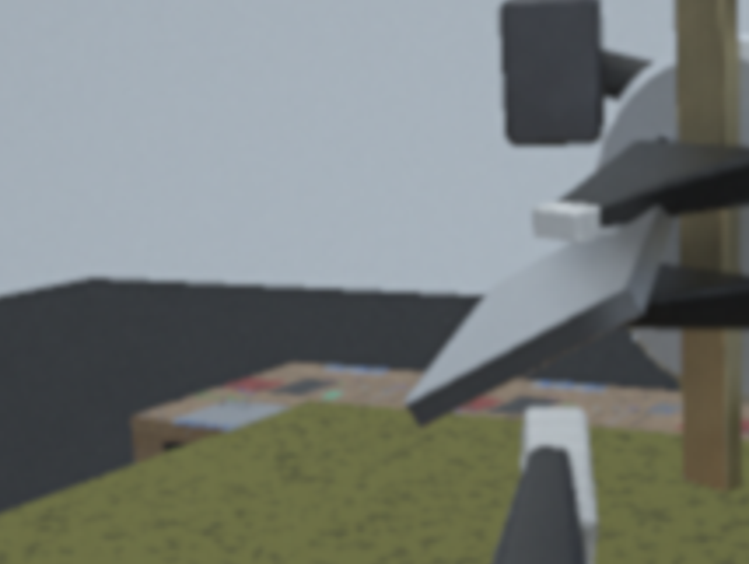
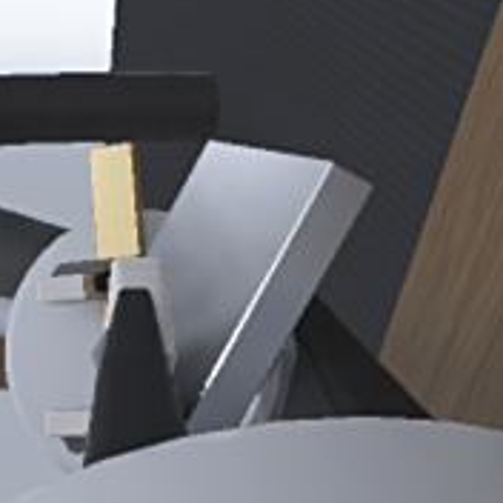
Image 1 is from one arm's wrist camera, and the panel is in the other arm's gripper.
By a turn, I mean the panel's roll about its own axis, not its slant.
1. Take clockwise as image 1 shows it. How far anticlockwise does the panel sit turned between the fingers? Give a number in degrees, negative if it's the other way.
28

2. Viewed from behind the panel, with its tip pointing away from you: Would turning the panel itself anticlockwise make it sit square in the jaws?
yes

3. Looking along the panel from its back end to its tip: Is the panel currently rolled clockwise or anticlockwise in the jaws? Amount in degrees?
clockwise, 28°

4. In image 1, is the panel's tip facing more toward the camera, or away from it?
toward

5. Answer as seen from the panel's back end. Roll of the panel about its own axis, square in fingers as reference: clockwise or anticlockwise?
clockwise
